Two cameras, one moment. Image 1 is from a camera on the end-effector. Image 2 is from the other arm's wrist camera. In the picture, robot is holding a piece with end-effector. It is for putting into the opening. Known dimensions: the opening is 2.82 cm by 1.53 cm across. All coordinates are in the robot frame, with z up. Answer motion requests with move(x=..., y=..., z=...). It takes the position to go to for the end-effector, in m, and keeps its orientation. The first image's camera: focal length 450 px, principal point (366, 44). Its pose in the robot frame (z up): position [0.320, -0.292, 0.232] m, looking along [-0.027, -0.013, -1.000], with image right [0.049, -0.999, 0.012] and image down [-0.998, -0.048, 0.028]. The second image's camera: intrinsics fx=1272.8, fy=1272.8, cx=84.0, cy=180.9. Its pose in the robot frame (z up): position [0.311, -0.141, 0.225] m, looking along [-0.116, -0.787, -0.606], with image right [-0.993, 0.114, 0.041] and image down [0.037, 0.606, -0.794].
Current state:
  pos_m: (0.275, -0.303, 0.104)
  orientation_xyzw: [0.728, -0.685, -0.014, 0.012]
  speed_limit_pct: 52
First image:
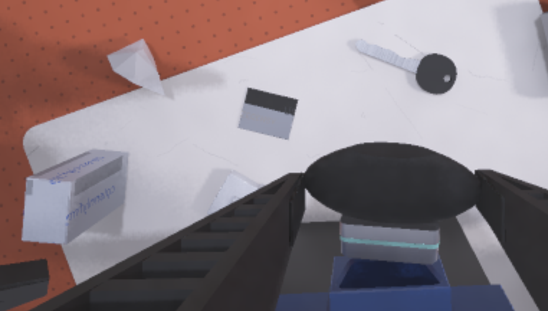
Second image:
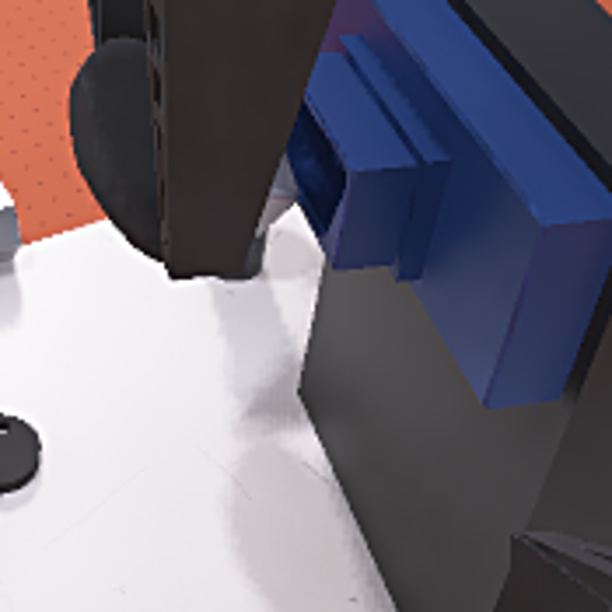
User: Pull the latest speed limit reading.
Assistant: 52%
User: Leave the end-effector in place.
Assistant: move(x=0.275, y=-0.303, z=0.104)
